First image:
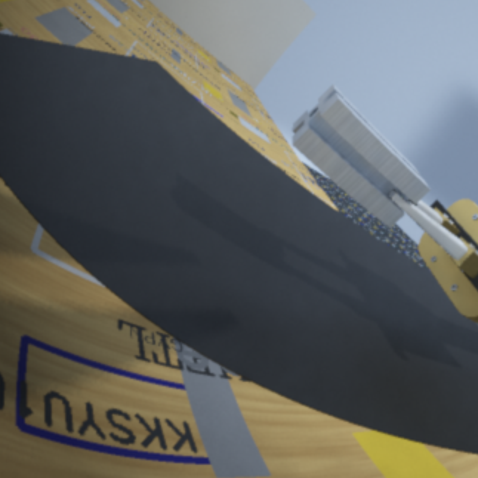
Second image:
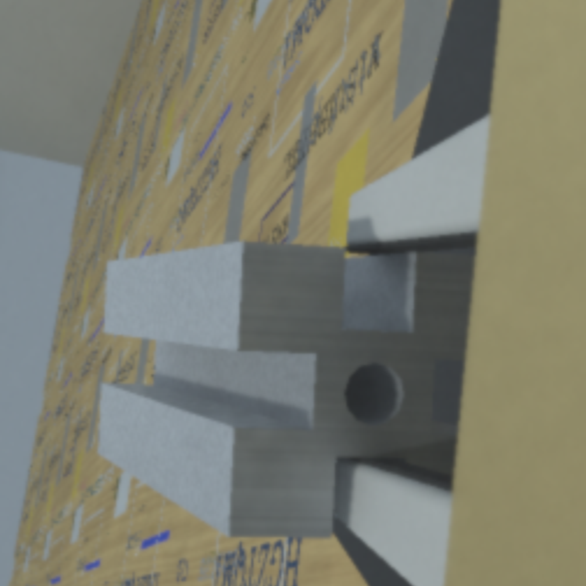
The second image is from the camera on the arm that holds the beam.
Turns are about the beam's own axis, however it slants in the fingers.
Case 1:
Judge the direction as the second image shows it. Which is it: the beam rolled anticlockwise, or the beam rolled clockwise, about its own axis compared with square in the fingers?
anticlockwise
